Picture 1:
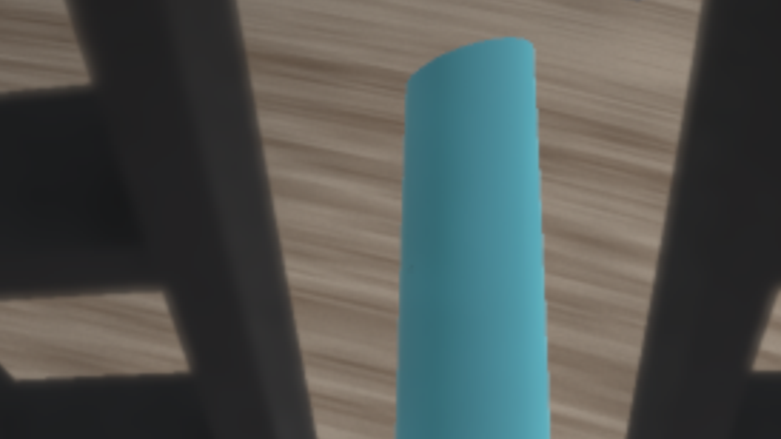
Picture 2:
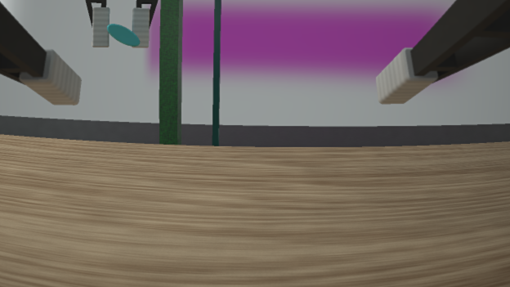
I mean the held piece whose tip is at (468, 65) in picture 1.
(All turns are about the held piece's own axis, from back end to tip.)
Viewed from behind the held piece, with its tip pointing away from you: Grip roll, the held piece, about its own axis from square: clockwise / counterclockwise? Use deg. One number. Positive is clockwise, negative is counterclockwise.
-28.3
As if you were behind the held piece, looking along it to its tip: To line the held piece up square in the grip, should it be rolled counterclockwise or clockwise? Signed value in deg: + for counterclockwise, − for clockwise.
-28.3
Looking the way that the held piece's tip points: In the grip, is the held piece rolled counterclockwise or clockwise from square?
Counterclockwise
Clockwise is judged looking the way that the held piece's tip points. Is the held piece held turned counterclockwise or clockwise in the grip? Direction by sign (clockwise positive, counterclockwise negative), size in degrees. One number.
-28.3
